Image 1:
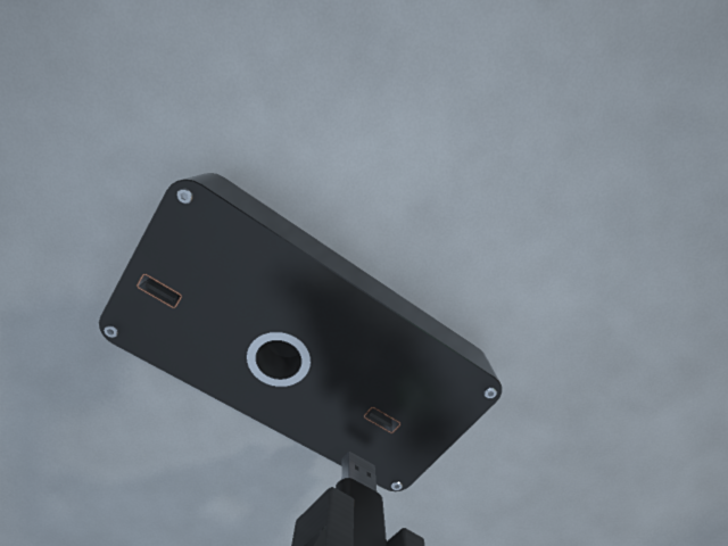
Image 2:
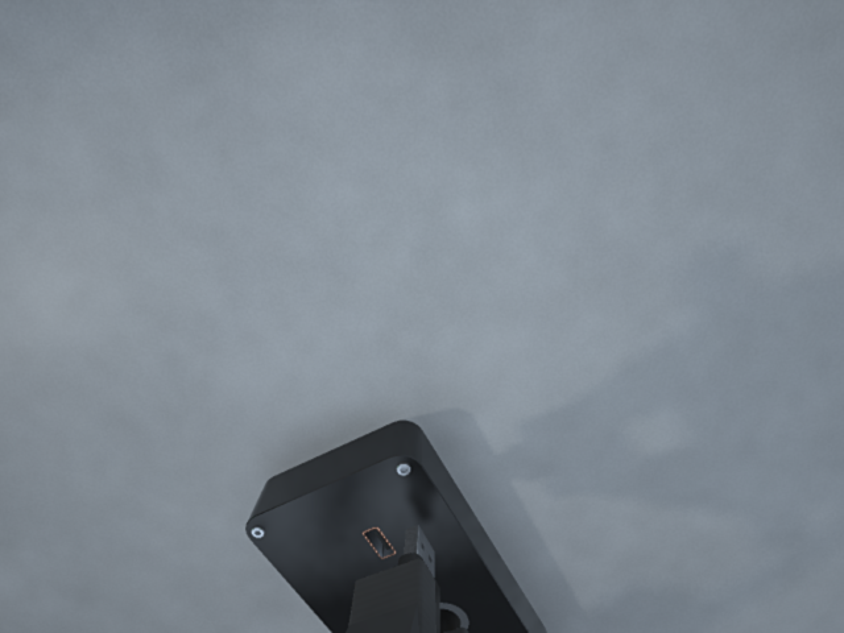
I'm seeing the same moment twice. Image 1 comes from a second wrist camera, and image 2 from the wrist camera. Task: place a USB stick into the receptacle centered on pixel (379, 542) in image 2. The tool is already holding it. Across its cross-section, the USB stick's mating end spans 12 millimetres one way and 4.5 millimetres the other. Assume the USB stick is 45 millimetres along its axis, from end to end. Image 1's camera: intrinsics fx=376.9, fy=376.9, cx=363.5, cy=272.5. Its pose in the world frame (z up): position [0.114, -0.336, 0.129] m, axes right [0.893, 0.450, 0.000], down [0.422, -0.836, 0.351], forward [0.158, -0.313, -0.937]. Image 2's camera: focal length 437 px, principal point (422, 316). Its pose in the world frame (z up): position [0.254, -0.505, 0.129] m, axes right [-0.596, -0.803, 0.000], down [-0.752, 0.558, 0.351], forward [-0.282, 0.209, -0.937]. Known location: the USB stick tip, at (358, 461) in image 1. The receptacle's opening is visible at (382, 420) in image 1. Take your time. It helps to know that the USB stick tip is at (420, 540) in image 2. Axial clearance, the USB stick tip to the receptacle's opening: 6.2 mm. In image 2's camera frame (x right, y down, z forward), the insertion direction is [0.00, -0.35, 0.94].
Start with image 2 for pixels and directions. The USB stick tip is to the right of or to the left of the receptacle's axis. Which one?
Right
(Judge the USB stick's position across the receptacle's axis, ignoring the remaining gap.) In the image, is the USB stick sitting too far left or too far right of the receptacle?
Right
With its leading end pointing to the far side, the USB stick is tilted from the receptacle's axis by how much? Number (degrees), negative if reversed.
2
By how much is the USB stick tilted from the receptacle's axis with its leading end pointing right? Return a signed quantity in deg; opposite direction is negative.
2
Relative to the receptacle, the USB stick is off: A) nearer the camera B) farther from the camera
A
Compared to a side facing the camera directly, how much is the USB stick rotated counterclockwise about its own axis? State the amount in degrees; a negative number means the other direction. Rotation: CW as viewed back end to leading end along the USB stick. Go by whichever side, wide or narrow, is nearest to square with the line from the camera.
27
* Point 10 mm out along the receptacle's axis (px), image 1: (383, 441)
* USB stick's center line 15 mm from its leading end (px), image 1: (359, 499)
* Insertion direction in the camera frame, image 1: [0.00, -0.35, 0.94]
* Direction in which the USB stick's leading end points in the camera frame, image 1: [-0.04, -0.36, 0.93]
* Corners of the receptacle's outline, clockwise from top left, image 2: (362, 532), (376, 527), (395, 552), (381, 558)
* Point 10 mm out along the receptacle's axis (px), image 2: (376, 569)
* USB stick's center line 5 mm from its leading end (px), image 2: (419, 553)
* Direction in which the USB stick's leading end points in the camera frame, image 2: [0.03, -0.32, 0.95]
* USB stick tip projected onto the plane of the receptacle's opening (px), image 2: (420, 524)
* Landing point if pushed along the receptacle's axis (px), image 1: (358, 448)
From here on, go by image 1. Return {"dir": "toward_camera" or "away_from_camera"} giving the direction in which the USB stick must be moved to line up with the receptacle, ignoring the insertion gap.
{"dir": "toward_camera"}
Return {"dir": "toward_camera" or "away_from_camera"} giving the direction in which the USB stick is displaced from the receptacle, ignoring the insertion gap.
{"dir": "away_from_camera"}
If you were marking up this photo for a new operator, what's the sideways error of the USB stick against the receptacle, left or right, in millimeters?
Left, 9.0 mm
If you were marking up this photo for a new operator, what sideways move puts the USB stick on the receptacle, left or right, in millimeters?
Right, 9.0 mm
